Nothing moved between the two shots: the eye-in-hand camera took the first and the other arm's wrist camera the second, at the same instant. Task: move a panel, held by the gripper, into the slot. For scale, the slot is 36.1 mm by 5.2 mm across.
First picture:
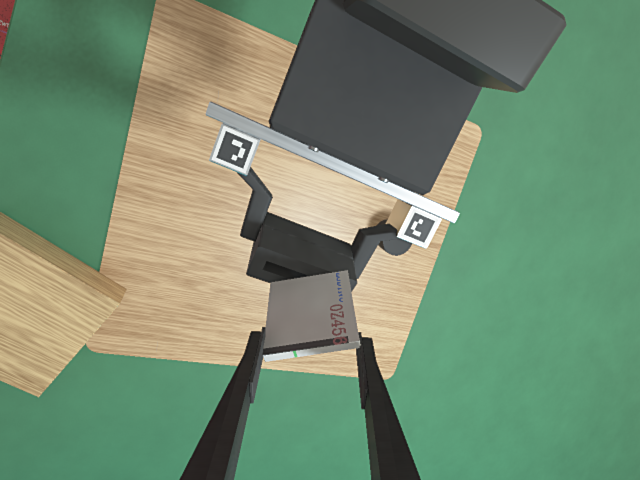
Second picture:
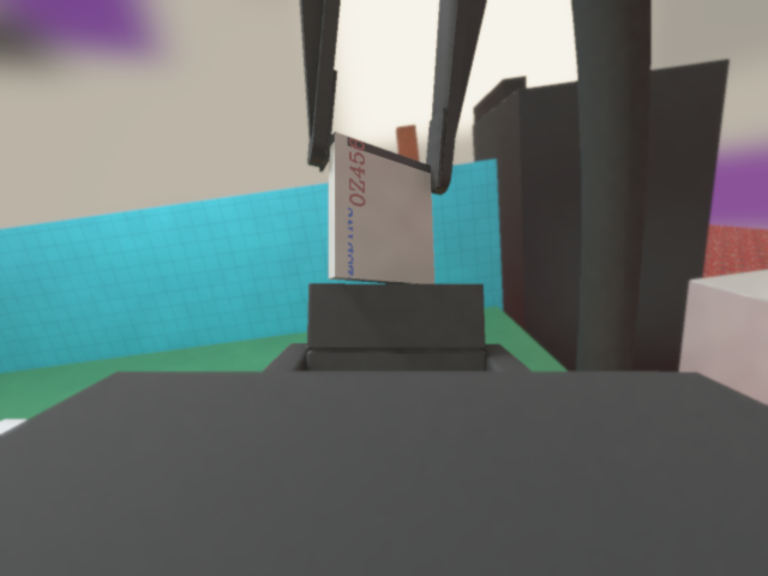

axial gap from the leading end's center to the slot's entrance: 1.1 mm
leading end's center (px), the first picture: (309, 279)
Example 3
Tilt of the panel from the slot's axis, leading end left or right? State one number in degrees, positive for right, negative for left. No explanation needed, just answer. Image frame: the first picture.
-1
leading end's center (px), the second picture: (386, 282)
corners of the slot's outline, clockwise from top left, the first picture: (266, 260), (341, 286), (336, 294), (262, 269)
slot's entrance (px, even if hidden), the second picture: (395, 287)
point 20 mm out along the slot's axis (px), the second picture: (395, 221)
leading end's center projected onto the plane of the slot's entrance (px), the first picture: (309, 277)
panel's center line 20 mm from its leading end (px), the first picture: (310, 311)
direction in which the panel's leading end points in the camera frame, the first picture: [-0.04, -0.55, 0.83]
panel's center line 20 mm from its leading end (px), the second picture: (385, 216)
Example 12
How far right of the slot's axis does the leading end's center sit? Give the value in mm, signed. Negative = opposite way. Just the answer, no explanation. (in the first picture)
3.2
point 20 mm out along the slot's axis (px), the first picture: (301, 309)
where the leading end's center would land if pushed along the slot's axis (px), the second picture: (386, 286)
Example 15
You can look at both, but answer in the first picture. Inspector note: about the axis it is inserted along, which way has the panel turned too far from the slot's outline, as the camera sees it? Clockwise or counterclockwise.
counterclockwise
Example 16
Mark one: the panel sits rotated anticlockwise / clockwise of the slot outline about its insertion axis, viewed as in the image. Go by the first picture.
anticlockwise
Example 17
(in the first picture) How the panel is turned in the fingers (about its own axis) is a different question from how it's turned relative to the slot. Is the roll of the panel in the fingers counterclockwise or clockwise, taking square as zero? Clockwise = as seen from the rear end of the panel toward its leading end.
counterclockwise
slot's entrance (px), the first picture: (302, 278)
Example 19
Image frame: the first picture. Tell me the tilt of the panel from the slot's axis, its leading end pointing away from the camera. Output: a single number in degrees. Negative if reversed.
-1
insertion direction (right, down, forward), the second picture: [0.00, 0.99, -0.11]
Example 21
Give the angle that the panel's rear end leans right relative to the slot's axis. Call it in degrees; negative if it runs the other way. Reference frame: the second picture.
-1
